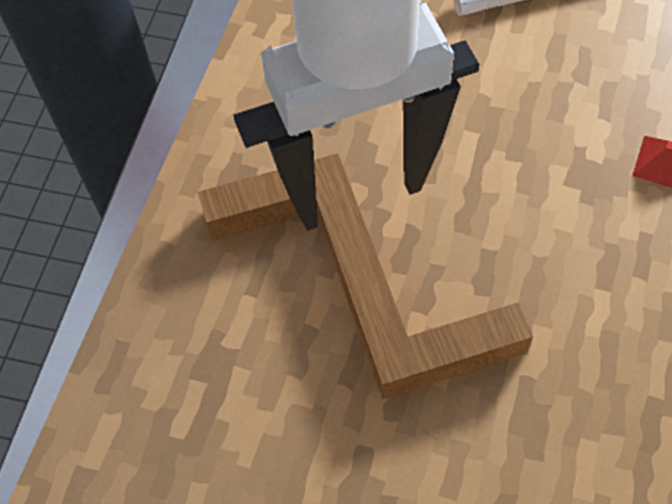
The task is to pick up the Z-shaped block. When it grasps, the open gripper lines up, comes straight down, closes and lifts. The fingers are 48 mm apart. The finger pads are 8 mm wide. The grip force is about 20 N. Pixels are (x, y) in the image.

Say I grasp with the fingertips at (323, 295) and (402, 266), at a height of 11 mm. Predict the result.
It's held firmly, and lifts cleanly.
